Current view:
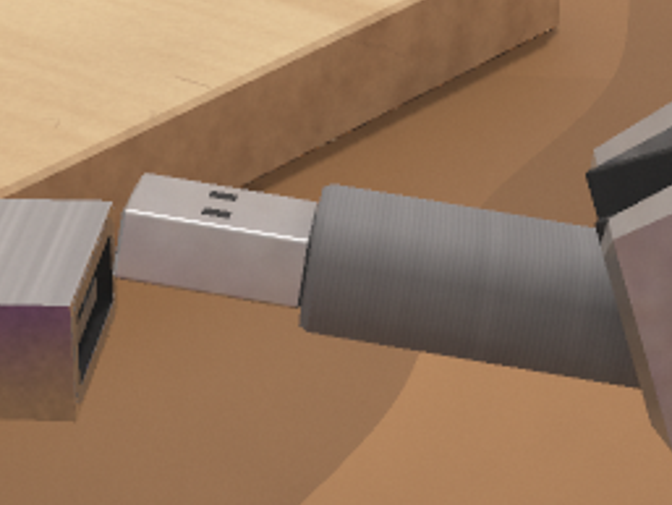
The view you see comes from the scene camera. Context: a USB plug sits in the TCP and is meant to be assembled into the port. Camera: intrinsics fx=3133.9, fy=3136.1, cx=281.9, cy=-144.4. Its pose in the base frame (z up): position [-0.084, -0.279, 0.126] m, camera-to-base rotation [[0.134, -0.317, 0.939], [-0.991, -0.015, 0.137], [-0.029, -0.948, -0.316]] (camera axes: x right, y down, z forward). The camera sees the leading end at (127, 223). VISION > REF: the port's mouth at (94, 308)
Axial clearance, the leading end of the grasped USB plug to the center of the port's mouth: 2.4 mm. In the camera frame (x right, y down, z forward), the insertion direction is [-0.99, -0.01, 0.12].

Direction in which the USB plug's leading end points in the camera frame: [-0.99, -0.16, 0.04]
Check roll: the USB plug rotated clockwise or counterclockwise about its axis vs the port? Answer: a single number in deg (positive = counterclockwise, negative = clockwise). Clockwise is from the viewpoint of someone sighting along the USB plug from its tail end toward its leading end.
-13
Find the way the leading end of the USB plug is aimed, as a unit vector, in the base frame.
[-0.04, 0.98, 0.17]
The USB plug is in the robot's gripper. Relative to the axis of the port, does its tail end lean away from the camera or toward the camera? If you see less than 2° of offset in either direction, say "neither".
Away
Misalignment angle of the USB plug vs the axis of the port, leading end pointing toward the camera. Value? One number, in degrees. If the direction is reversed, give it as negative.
+6
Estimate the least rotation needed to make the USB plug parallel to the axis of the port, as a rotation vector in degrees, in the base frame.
[-10, 0, -2]
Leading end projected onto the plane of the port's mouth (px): (91, 222)
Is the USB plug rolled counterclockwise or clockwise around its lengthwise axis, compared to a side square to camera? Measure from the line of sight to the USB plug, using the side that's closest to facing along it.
Counterclockwise
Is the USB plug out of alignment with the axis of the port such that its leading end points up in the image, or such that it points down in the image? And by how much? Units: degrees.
8° up
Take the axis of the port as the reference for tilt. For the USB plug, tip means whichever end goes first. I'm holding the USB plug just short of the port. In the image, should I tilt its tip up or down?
Down
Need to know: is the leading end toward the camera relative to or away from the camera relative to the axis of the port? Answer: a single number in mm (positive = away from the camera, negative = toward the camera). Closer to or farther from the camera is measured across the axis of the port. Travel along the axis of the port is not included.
-2.4
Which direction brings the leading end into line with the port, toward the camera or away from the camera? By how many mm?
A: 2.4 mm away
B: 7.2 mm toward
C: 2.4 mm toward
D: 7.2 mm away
A
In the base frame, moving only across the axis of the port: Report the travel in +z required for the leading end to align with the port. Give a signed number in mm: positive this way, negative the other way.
-6.0
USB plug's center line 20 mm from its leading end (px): (434, 275)
